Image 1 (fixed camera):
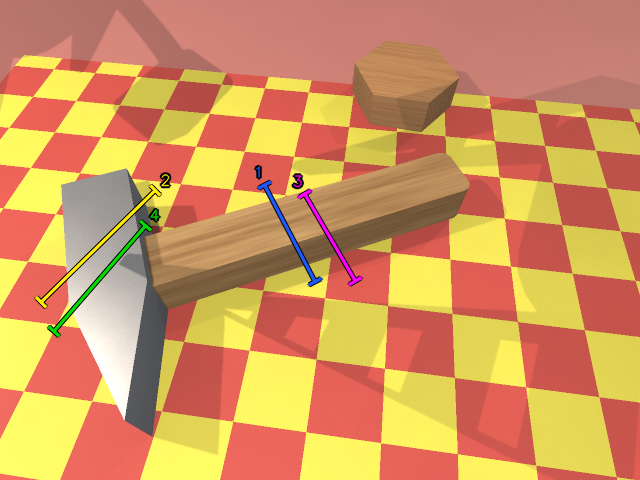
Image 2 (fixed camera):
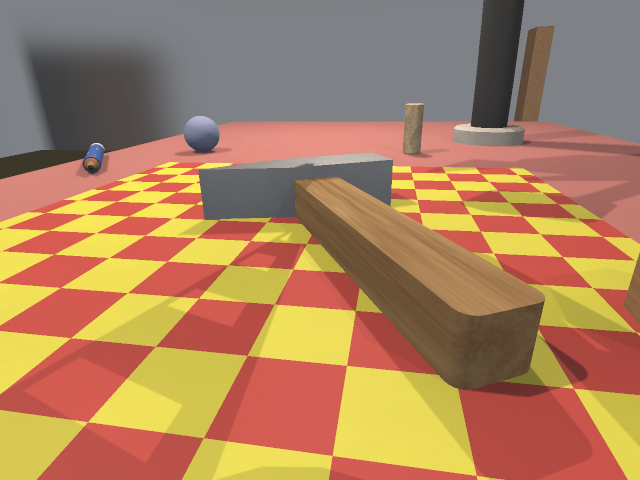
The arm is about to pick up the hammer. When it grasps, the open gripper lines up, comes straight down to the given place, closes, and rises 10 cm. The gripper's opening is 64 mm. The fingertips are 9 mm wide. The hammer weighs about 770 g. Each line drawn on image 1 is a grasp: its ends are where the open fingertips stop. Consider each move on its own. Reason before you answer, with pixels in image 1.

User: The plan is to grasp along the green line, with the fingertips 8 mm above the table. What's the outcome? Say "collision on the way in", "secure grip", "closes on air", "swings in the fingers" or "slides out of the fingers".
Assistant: Open fingertips: (53, 331) and (145, 225)
Way in: a finger hits the hammer at (123, 194).
Answer: collision on the way in

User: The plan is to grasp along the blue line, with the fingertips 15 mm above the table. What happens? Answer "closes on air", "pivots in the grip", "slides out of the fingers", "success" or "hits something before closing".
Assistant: Open fingertips: (264, 185) and (315, 281)
Way in: clear.
The fingers overlap it by 8 mm from their tips.
Width at the pads: 28 mm
Once gripped, the pads press on it about 5° from head-on.
Weight: about 770 g
Center of mass: (135, 268), 74 mm horizontally from the middle of where it's gripped
That's more twist than the pads can resist.
Answer: pivots in the grip
